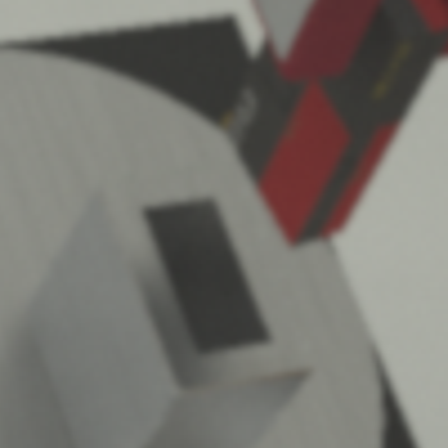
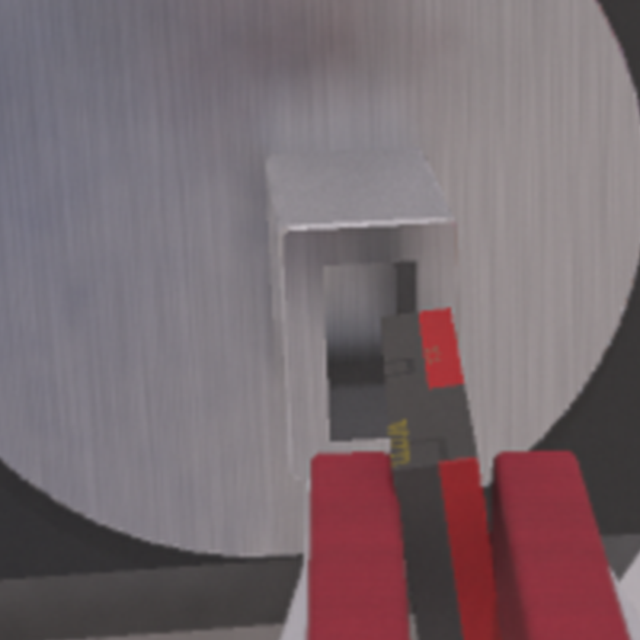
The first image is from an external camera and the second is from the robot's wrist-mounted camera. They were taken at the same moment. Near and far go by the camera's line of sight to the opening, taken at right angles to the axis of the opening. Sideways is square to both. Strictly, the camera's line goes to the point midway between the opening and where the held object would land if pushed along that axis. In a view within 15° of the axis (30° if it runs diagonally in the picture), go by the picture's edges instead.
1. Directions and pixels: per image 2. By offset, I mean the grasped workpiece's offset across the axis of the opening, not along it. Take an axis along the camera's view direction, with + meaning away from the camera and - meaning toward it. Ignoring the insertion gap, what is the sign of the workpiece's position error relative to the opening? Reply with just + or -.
-
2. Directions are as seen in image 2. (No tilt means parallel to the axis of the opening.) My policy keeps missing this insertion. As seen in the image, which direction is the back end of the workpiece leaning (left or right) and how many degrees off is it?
Left, 4 degrees
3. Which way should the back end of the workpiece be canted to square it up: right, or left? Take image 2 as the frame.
It should be canted right.
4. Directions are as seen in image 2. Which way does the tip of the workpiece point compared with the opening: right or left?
Right
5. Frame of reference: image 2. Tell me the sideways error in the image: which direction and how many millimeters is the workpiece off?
Right, 3.9 mm
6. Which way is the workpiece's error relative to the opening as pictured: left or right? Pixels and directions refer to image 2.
Right
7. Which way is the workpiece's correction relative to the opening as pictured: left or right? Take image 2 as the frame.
Left
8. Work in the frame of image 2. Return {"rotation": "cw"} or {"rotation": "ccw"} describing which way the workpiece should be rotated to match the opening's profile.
{"rotation": "cw"}
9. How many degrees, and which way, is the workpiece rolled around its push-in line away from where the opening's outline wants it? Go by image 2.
6° counterclockwise.
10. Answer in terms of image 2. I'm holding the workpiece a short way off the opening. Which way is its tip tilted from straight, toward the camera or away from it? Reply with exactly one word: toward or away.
away
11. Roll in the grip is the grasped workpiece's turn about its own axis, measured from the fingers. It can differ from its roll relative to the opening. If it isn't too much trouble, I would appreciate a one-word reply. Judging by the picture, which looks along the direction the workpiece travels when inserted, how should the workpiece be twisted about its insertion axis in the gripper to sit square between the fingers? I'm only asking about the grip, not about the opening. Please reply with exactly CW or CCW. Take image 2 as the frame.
CW
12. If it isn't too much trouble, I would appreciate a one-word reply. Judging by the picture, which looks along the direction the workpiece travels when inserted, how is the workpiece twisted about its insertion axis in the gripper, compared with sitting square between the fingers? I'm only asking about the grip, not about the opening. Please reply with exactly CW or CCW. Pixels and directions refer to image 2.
CCW
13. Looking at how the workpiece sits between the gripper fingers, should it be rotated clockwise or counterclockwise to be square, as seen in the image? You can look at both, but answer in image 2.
Clockwise
